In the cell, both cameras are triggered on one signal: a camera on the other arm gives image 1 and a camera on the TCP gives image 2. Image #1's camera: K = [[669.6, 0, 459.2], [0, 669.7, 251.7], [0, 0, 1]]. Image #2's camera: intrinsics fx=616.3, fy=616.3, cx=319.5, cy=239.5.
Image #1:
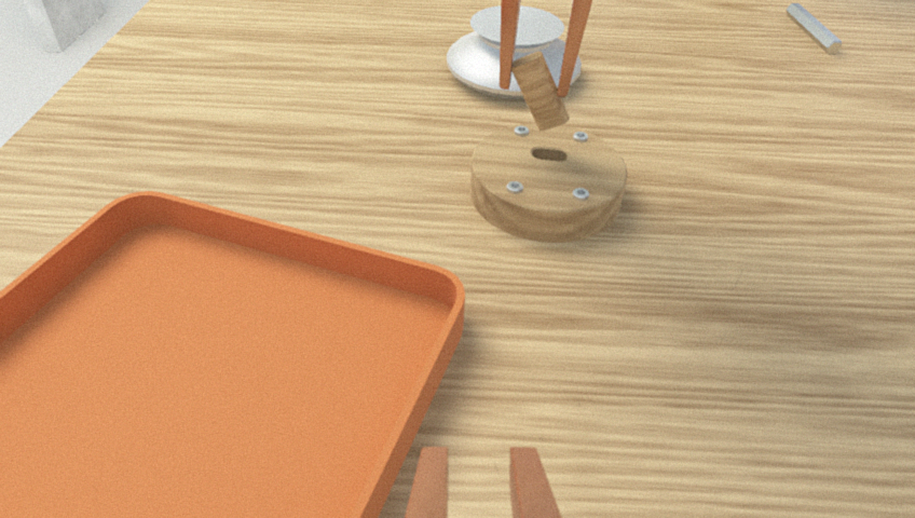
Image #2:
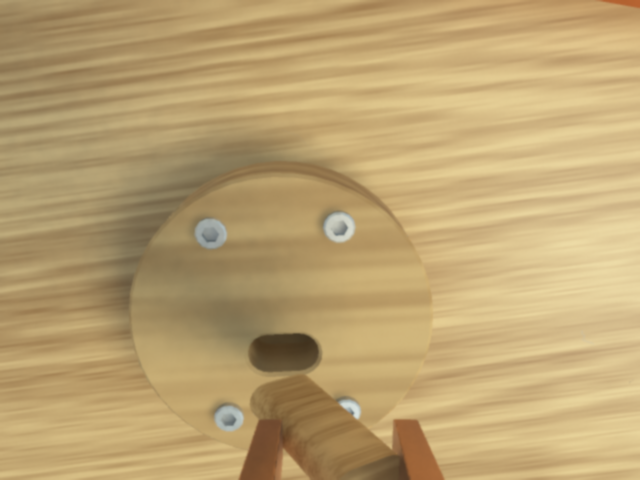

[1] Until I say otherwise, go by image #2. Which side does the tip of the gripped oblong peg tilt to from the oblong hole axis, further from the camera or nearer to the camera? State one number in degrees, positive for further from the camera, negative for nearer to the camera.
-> +3

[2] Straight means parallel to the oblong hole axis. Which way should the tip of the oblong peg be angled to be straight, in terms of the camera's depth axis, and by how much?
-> Toward the camera, 3°

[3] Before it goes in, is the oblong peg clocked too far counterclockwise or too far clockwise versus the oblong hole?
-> clockwise

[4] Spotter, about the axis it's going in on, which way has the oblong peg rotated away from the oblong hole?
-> Clockwise

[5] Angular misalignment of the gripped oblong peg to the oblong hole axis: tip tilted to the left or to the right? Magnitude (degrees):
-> left, 29°

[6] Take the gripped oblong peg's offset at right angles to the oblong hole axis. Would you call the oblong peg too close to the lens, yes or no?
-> No
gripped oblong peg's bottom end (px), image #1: [554, 123]
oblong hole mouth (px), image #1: [550, 153]
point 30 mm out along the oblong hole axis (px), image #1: [559, 88]
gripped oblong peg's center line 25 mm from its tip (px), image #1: [530, 70]
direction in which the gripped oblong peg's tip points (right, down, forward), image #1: [0.44, 0.72, 0.54]
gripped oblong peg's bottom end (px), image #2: [281, 395]
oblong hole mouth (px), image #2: [283, 354]
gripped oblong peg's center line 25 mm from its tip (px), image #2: [352, 465]
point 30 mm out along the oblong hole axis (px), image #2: [277, 436]
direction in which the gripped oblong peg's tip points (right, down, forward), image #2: [-0.50, -0.24, 0.83]
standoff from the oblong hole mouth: 13.4 mm
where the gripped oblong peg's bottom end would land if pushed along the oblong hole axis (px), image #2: [284, 362]
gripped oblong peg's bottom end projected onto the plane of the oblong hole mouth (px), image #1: [550, 150]
